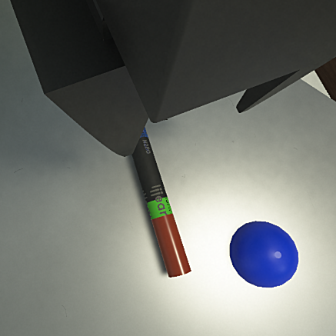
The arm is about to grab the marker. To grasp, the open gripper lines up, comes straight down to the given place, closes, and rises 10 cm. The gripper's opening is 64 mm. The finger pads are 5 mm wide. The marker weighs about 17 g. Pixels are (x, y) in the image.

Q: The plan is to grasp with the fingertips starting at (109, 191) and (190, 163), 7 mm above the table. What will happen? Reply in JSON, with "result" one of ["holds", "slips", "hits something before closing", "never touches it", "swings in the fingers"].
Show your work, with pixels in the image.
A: Way in: clear.
The fingers overlap it by 9 mm from their tips.
Width at the pads: 15 mm
Once gripped, the pads press on it head-on.
Weight: about 17 g
Center of mass: (149, 177), 0 mm horizontally from the middle of where it's gripped
The pads can hold that.
Answer: {"result": "holds"}
